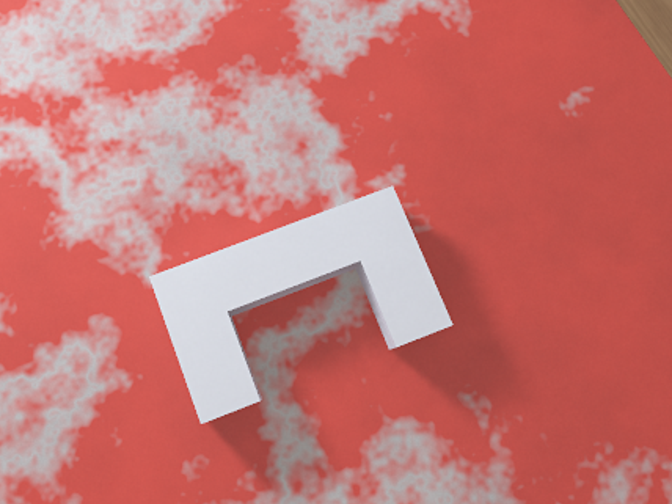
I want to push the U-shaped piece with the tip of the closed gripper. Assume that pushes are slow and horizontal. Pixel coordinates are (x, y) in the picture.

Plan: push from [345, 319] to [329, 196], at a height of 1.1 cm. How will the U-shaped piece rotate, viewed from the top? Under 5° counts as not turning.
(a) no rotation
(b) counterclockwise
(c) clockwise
b
